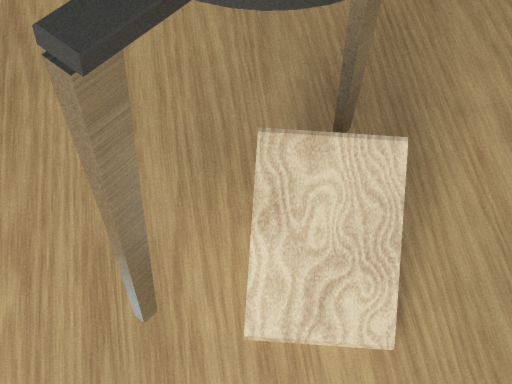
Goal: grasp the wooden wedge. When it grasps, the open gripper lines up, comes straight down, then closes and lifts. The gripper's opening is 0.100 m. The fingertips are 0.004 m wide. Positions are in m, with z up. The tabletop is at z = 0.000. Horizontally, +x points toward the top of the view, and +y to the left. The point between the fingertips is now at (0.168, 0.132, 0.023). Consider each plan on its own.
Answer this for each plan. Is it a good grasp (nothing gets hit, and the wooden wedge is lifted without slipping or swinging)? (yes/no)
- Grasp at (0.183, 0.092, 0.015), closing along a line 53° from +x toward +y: no
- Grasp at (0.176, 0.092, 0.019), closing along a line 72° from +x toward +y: yes
